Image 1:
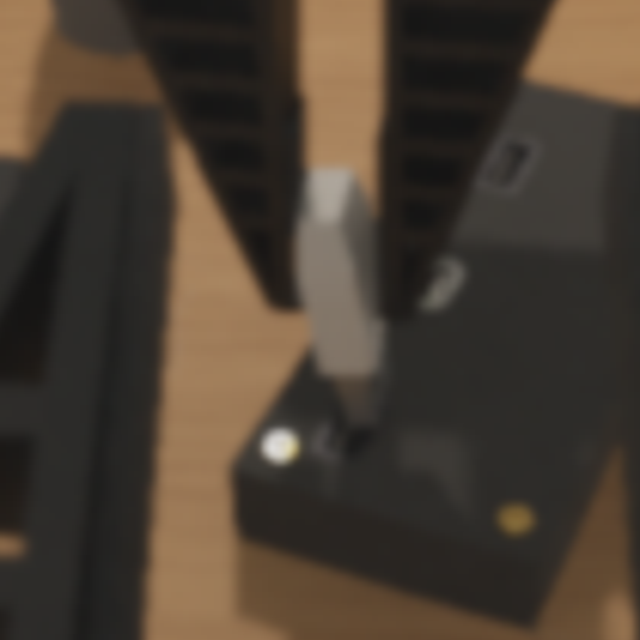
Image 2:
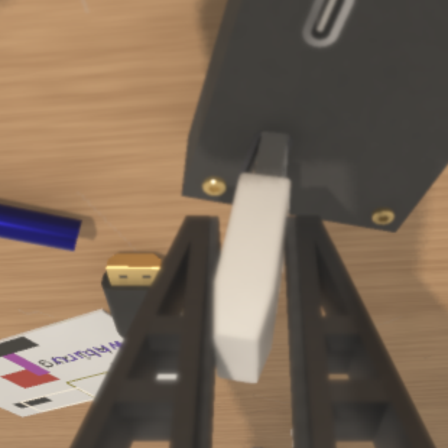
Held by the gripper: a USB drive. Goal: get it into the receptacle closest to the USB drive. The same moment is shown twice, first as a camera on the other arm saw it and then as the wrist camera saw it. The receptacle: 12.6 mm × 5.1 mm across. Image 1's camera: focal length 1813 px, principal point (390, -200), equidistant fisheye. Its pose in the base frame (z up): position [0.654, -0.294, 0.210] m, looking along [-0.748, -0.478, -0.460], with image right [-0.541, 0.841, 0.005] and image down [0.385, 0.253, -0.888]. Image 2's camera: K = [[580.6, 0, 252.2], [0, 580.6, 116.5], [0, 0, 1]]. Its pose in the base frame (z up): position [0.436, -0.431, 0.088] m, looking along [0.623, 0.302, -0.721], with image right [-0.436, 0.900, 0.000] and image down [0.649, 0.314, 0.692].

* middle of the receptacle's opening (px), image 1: (354, 423)
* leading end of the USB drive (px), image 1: (368, 398)
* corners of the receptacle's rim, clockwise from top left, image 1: (355, 390), (387, 400), (353, 458), (319, 448)
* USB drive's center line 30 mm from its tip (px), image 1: (334, 238)
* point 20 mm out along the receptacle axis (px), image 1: (353, 325)
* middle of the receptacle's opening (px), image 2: (264, 160)
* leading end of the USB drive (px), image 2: (274, 156)
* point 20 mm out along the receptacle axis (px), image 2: (266, 253)
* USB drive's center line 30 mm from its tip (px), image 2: (246, 307)
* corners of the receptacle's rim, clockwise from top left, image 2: (260, 134), (288, 139), (268, 183), (242, 179)
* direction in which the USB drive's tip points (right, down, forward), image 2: [0.16, -0.65, 0.74]
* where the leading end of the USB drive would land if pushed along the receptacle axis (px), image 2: (274, 147)
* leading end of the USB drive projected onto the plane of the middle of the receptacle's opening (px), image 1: (368, 408)
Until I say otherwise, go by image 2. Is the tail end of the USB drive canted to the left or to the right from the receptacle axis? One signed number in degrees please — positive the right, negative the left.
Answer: -9.0
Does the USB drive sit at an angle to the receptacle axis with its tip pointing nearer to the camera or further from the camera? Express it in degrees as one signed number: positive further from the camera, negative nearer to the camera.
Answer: +3.1
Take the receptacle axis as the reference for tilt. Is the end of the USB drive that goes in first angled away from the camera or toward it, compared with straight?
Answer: away
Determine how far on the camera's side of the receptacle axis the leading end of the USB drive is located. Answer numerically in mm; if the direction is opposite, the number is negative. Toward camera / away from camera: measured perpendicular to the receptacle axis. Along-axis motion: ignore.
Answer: +3.2
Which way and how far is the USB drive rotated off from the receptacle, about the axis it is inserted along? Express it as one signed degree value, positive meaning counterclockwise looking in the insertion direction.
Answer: +15.6°
